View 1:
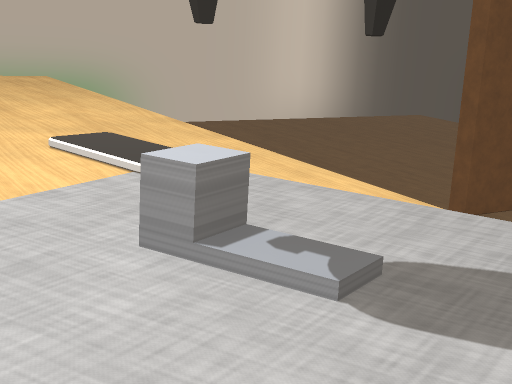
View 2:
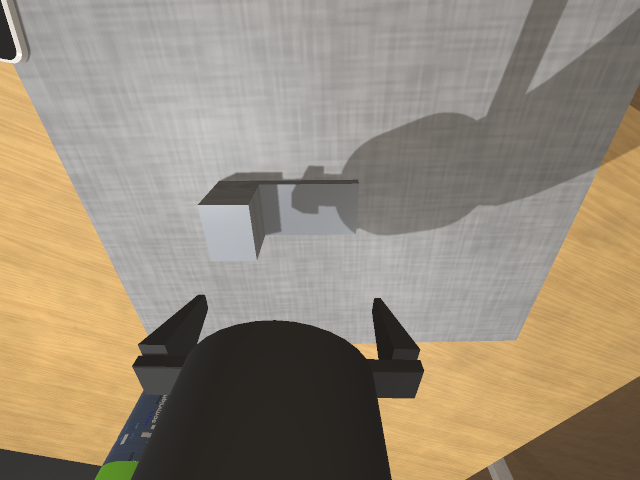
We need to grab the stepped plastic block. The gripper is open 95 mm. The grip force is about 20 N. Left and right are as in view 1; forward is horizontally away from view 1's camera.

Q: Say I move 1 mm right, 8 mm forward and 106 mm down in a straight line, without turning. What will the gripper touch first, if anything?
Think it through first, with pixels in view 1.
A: Path of the gripper's tip: [282, 29] to [270, 235]
Height above the table: 121 mm to 15 mm
After 70 mm, a finger hits the stepped plastic block at [197, 154].
Answer: The stepped plastic block
